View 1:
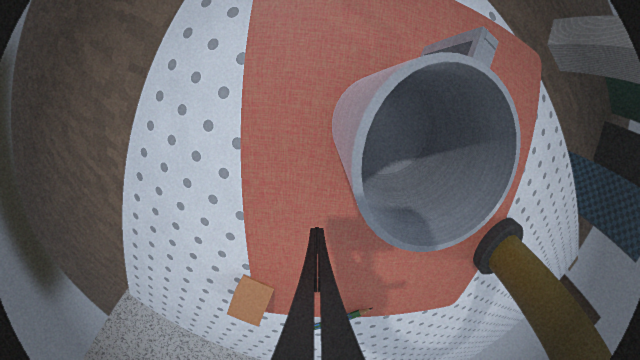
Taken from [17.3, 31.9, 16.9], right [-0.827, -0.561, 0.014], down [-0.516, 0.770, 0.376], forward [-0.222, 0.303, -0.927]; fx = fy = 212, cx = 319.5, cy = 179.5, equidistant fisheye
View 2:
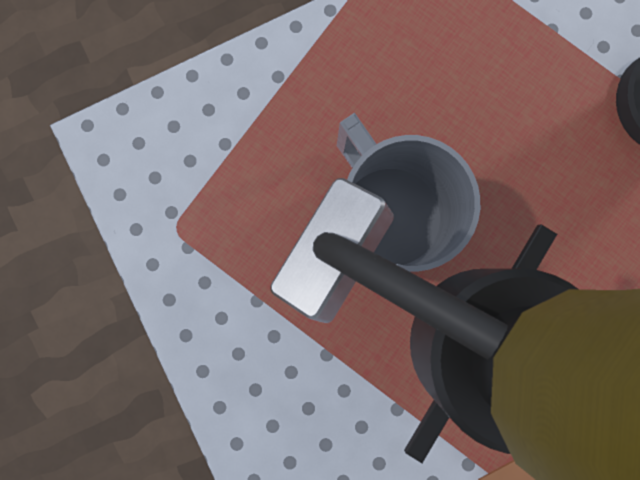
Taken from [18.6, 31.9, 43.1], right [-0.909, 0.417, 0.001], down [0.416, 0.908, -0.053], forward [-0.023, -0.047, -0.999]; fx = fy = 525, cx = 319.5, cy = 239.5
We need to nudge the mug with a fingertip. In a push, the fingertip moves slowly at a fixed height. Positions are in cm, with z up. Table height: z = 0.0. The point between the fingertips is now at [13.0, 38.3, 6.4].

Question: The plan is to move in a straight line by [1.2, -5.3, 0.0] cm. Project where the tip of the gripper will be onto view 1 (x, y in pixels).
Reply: [354, 152]

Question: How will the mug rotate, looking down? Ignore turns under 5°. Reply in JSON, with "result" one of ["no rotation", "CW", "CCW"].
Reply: {"result": "CW"}

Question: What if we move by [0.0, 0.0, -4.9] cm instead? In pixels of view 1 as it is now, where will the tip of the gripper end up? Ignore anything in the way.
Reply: [316, 197]

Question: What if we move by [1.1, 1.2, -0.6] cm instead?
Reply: [292, 234]

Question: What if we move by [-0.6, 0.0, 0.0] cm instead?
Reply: [325, 238]

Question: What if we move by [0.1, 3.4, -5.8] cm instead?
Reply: [295, 221]
